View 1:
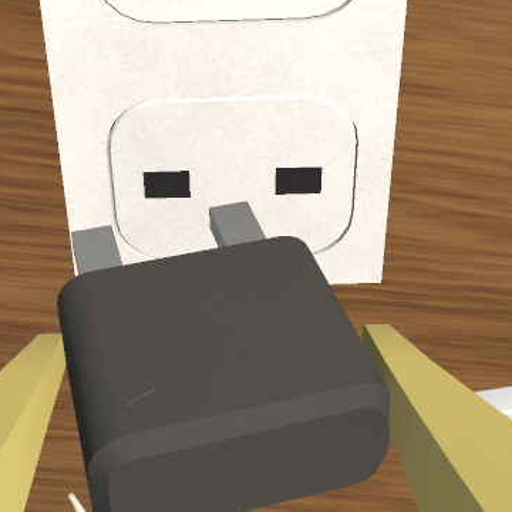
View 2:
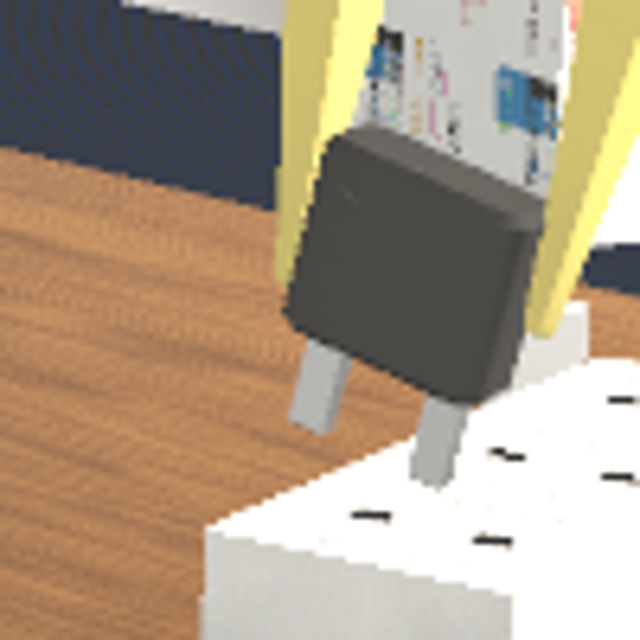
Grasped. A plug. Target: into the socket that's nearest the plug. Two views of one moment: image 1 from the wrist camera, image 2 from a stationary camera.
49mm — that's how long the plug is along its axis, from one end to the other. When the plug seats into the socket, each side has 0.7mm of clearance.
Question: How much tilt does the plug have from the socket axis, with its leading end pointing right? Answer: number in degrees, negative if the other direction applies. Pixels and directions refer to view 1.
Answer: -14
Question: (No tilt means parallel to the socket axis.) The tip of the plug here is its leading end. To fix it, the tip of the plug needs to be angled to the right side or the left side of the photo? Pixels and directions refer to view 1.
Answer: It needs to be angled to the right side.
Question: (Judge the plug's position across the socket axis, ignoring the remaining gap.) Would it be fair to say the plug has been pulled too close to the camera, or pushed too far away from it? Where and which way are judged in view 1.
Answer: pushed
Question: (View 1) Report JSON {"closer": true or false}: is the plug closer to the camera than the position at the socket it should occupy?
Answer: {"closer": false}
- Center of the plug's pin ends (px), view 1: [160, 224]
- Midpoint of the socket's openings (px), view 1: [232, 182]
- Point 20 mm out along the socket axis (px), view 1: [237, 259]
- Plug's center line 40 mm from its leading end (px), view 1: [229, 415]
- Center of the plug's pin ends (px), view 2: [368, 454]
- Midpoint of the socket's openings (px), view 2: [433, 528]
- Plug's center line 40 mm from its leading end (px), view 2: [430, 221]
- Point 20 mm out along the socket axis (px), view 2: [438, 405]
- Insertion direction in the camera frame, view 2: [-0.08, 0.92, 0.39]
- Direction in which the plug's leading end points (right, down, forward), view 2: [-0.30, 0.83, 0.47]
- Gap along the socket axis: 10 mm
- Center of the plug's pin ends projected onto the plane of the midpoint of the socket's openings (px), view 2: [366, 515]
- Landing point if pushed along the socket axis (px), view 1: [162, 187]
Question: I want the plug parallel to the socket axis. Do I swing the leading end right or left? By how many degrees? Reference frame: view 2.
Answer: Right, 12 deg
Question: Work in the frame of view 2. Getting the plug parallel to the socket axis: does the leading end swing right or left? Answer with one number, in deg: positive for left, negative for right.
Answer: -12
